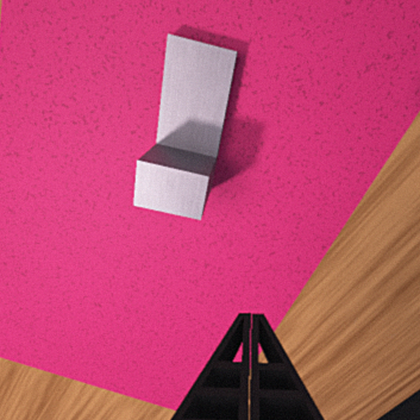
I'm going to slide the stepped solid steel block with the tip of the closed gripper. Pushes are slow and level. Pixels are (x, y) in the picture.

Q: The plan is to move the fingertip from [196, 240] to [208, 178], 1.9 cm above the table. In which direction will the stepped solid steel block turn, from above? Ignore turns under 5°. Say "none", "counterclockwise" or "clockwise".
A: counterclockwise
